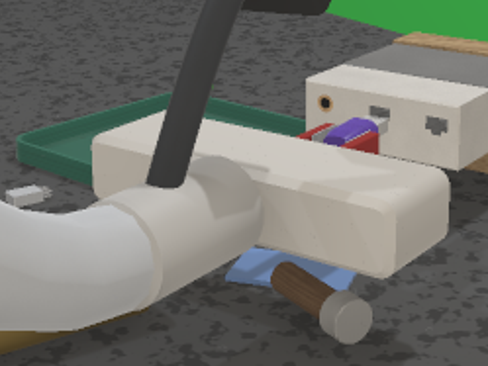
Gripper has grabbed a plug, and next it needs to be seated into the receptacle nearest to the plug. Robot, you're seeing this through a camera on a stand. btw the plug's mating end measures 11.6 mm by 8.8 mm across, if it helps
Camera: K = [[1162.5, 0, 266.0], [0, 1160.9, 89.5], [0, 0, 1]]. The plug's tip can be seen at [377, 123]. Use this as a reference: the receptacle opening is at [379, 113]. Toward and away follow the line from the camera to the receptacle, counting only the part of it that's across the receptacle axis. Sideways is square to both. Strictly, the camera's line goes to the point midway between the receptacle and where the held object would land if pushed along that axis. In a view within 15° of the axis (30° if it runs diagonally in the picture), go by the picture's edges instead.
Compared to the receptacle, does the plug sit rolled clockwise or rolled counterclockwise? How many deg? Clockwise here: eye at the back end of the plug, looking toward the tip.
0 degrees
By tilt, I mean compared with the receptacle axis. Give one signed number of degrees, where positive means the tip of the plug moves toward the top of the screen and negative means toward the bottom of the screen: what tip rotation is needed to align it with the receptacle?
-3
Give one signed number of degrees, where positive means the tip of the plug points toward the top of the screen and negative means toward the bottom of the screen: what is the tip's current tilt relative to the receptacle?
3
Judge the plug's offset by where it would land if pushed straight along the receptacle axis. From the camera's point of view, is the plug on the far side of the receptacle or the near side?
The near side
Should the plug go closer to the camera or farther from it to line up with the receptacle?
Farther
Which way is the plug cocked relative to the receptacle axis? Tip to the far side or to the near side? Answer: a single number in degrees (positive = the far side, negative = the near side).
+1
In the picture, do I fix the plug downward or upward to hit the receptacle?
Fix it upward in the picture.
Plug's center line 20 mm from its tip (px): [358, 134]
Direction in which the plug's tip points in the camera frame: [0.53, -0.25, 0.81]
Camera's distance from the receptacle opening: 59.1 cm
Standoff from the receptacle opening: 15 mm
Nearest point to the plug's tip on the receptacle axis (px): [364, 120]
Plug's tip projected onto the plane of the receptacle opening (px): [392, 115]
